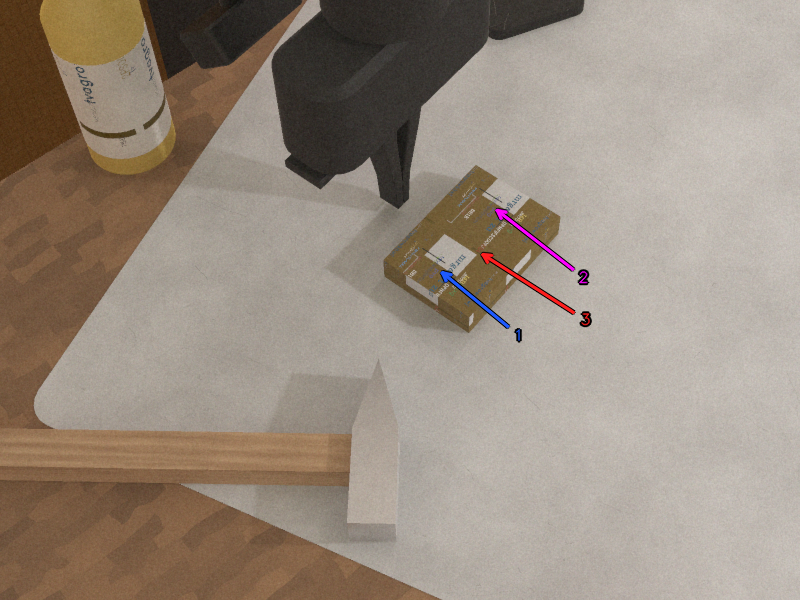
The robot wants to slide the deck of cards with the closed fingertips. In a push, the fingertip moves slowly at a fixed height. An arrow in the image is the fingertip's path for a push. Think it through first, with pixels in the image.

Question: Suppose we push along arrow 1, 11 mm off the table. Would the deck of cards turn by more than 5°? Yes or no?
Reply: Center of mass: [472, 246]
Path: [507, 326] to [442, 272]
Looking along the push, its line passes 25 mm left of the center of mass.
Pushing on the left turns it clockwise.
Answer: Yes
